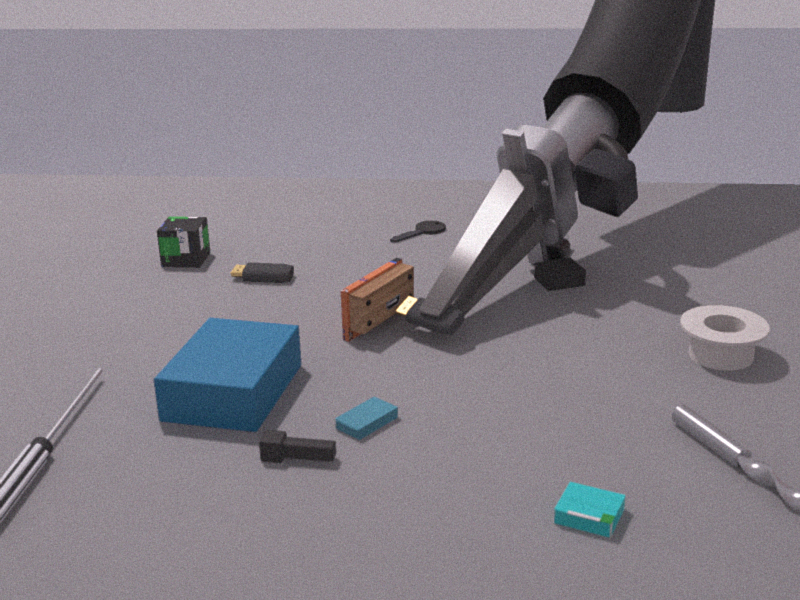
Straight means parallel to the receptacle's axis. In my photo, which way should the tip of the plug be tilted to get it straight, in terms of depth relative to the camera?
Toward the camera
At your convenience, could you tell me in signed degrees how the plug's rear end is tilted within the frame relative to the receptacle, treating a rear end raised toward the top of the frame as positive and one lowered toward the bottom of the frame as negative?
-2.8°
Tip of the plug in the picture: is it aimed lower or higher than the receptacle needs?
higher
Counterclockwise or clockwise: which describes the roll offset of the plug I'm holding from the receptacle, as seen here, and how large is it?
Counterclockwise, 21.4°.
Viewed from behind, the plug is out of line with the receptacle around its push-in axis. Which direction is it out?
Counterclockwise
